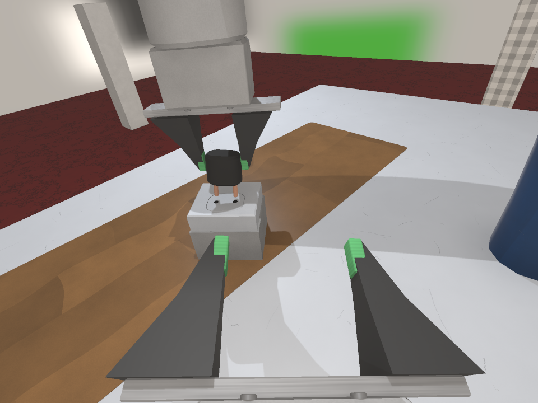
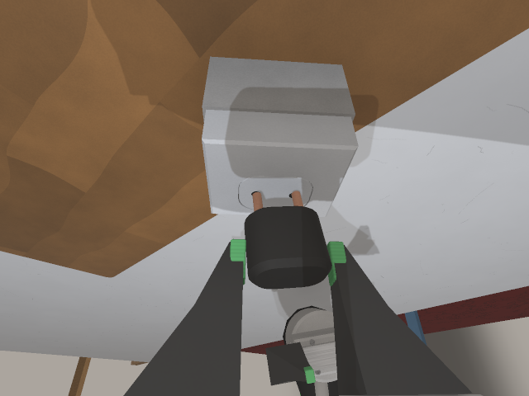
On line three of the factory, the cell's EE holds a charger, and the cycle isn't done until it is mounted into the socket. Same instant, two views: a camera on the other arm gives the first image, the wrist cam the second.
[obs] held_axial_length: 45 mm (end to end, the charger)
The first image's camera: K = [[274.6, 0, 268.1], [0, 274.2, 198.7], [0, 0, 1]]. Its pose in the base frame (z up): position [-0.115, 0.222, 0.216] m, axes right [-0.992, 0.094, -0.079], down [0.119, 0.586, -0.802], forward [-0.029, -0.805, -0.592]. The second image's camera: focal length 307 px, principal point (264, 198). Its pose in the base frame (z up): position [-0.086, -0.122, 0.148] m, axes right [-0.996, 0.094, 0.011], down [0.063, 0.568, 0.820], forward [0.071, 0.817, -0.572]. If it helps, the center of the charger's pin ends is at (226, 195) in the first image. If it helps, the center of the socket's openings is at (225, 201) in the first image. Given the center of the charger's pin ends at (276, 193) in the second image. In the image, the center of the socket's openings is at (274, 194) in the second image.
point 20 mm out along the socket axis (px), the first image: (221, 184)
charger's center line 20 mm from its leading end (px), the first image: (224, 177)
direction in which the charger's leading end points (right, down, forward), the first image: [-0.01, 0.87, 0.49]
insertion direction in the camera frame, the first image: [0.08, 0.80, 0.59]
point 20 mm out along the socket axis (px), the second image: (276, 229)
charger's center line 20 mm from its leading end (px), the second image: (282, 227)
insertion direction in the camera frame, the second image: [-0.01, -0.82, 0.57]
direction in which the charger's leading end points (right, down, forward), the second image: [-0.10, -0.74, 0.66]
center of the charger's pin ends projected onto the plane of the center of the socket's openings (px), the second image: (276, 188)
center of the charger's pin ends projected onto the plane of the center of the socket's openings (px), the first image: (226, 198)
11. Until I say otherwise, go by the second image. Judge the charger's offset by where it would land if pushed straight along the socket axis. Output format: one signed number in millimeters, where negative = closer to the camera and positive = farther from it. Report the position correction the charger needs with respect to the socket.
5.3
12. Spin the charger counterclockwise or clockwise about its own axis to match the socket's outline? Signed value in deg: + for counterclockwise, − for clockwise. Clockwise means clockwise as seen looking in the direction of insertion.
0
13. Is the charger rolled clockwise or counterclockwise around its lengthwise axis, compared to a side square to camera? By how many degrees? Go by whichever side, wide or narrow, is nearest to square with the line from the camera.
12° clockwise
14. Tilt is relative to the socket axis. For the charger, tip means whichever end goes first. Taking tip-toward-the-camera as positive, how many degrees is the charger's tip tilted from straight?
-7 degrees
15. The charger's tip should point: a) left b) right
b
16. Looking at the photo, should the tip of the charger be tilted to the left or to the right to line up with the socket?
To the right.
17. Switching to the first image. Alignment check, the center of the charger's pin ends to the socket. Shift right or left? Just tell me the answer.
left
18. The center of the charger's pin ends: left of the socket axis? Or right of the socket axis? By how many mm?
1.7 mm right
